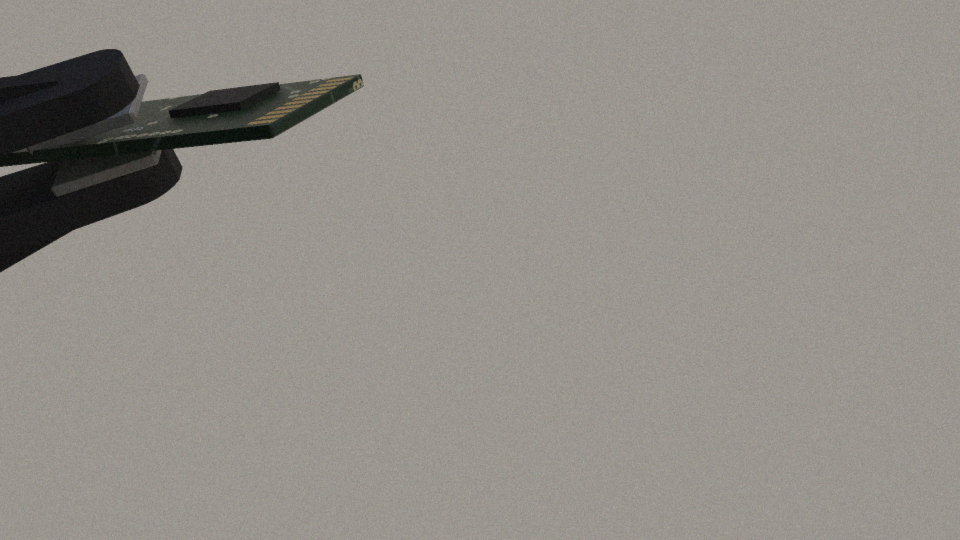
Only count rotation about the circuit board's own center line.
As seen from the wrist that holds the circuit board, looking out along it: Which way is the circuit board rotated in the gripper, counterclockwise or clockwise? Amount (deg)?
16.6 degrees counterclockwise
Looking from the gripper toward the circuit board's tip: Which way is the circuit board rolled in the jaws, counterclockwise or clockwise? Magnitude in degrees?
16.6 degrees counterclockwise
